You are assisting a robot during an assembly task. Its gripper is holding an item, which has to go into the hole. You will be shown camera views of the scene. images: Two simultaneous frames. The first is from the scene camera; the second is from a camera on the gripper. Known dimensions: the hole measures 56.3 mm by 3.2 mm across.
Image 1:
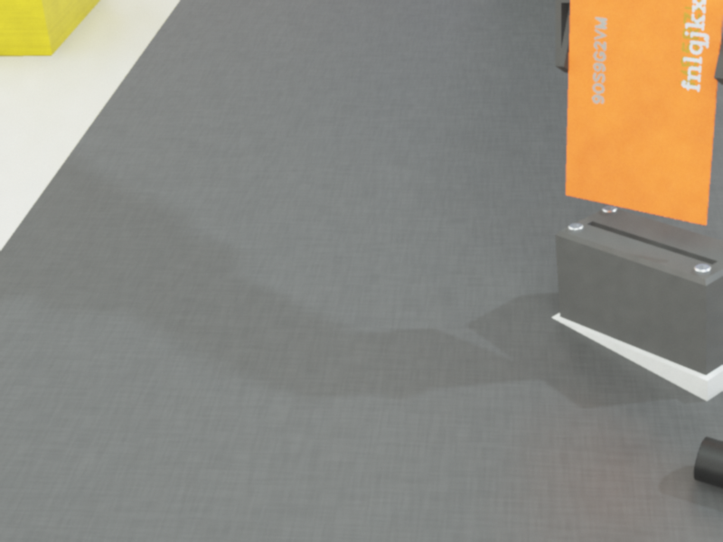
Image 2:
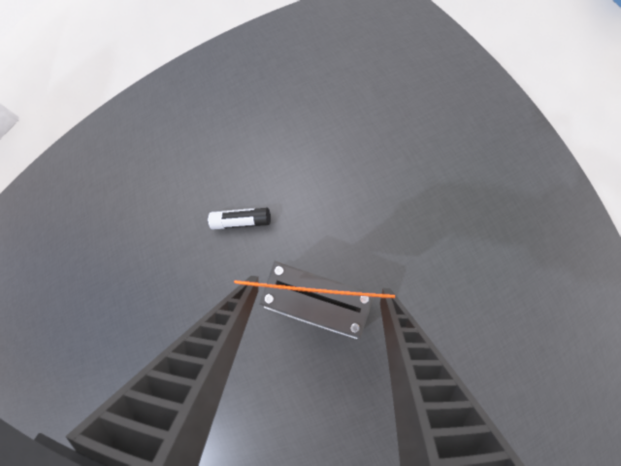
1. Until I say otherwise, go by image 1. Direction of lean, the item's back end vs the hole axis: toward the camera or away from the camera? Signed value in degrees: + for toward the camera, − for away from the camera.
-2
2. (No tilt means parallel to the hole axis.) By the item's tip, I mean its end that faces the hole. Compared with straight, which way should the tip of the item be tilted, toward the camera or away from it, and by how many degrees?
Away from the camera, 2°
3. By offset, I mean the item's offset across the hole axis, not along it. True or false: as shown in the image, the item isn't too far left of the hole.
False
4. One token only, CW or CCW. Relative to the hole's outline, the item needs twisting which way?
CW
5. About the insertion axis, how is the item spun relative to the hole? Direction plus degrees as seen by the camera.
CCW 13°
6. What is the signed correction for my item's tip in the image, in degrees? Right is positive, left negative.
4°
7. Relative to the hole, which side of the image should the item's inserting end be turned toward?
Right
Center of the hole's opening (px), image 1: [649, 241]
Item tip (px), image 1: [633, 209]
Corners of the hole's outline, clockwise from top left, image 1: [586, 224], [592, 221], [718, 261], [712, 264]
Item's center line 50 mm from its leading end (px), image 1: [640, 72]
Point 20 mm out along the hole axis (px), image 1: [648, 190]
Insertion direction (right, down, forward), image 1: [0.12, 0.89, 0.44]
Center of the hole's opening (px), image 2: [318, 296]
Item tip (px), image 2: [325, 292]
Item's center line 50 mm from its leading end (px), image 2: [320, 291]
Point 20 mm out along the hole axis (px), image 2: [317, 295]
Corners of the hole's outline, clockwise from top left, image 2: [276, 280], [361, 308], [360, 313], [275, 284]
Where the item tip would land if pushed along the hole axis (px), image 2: [325, 293]
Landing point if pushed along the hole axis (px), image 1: [634, 242]
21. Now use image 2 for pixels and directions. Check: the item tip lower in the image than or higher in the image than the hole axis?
Higher
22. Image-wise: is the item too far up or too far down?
Too far up
